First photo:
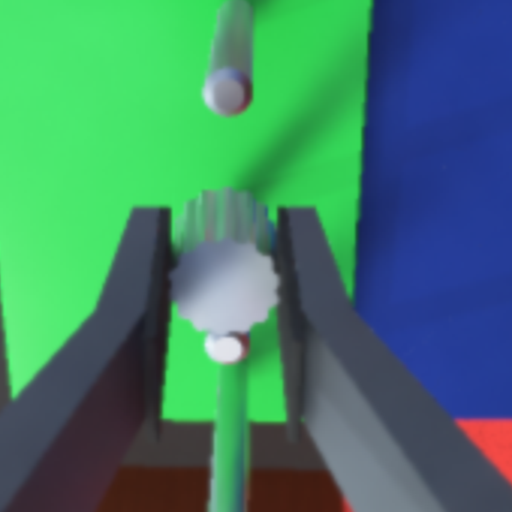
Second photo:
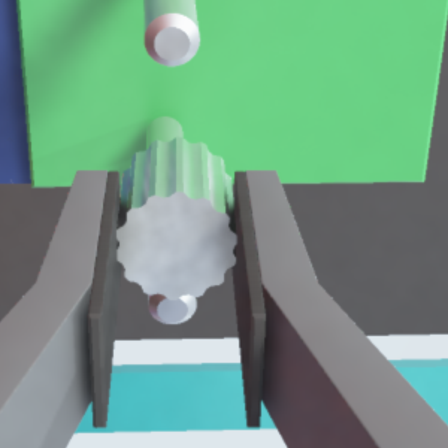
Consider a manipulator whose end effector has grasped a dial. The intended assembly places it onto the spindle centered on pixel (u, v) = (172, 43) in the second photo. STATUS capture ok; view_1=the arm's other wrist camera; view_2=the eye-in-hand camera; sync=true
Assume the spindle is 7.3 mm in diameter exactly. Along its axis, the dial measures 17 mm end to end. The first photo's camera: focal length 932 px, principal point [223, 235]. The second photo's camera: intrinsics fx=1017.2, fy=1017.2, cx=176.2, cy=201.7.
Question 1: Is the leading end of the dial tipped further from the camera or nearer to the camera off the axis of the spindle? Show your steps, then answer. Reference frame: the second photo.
If it were straight, the dial would be seen about 29° from end-on
It's seen about 26° from end-on
Its back end leans 29 - 26 = 3° nearer to the camera, so its leading end points further from the camera
=> further

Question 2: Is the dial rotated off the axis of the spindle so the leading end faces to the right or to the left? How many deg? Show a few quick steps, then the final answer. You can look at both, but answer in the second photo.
Leading end at [176, 188]
10 mm back along its center line: [176, 221]
If it were straight, that would be at [178, 225]
The difference has a component of 2.1 px to the left
At about 7.66 px/mm, that's 2.1 / 7.66 = 0.3 mm
Its back end leans asin(0.3 / 10) = 2° that way, so its leading end points to the right
=> 2 degrees right

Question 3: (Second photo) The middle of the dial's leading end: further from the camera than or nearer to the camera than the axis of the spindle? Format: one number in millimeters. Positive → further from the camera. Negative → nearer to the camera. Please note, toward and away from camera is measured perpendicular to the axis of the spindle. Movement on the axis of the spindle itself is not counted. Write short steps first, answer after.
The second photo: leading end at [176, 188], spindle at [172, 43]
The first photo: leading end at [224, 232], spindle at [227, 349]
Let g be the gap along the axis, d the offset away from the second photo's camera, and s the offset to the right in the second photo
s ≈ -0.7 mm
In the second photo it looks 19.8 mm out along the axis: 0.36 g + 0.93 d + 0.01 s = 19.8
In the first photo it looks -17.7 mm out along the axis: 0.51 g - 0.85 d + 0.09 s = -17.7
Solving: g = 0.6 mm, d = 21.1 mm
=> 21.1

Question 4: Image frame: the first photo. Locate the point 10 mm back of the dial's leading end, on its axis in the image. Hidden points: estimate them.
[224, 263]

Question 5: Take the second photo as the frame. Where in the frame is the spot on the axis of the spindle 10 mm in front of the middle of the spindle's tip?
[174, 74]

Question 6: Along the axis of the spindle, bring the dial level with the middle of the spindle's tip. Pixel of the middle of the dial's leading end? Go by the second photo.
[176, 185]

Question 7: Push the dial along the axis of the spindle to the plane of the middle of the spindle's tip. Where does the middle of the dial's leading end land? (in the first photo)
[224, 230]
